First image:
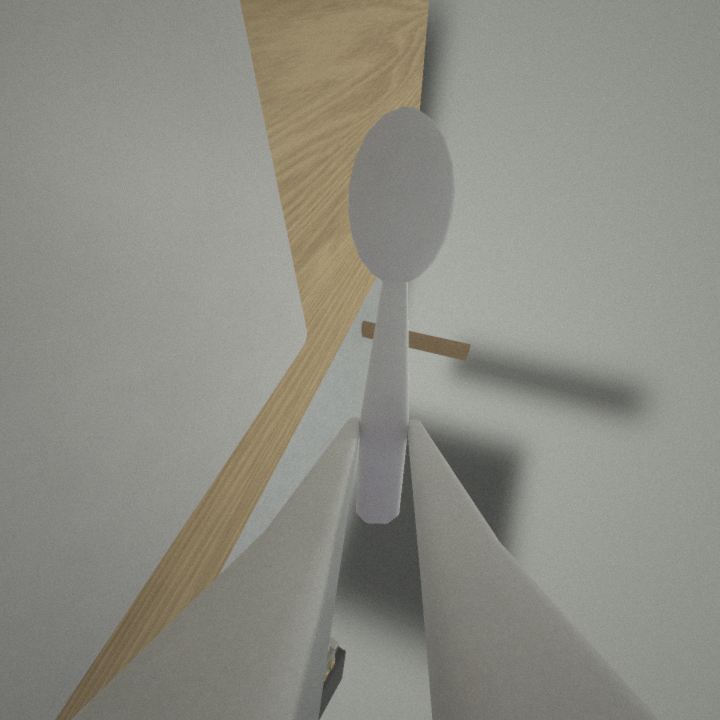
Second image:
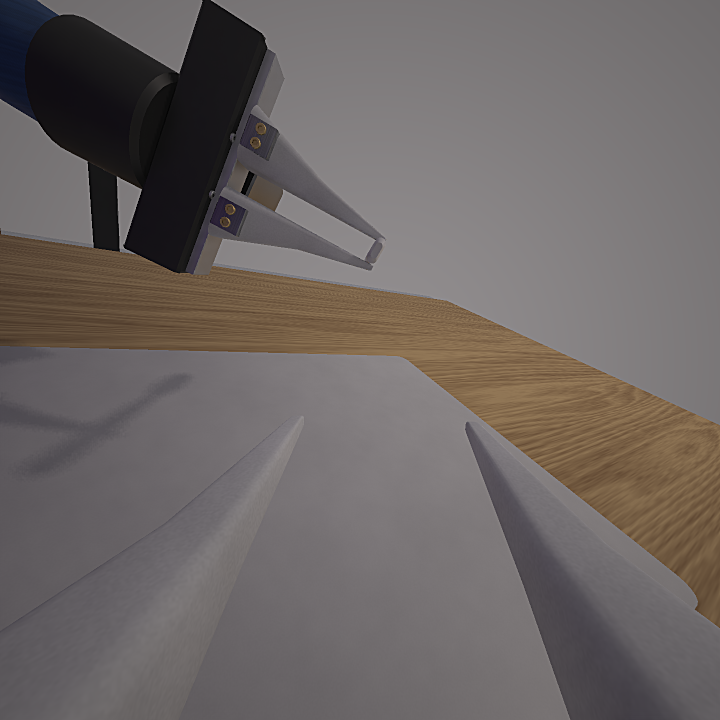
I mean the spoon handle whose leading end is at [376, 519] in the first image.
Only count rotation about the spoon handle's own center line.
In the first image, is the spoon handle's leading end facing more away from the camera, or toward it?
away

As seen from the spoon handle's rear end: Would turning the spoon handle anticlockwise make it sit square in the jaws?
no

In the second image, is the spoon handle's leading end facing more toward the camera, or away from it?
toward

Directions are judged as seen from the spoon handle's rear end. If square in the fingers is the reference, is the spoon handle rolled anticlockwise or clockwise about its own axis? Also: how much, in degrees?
anticlockwise, 4 degrees
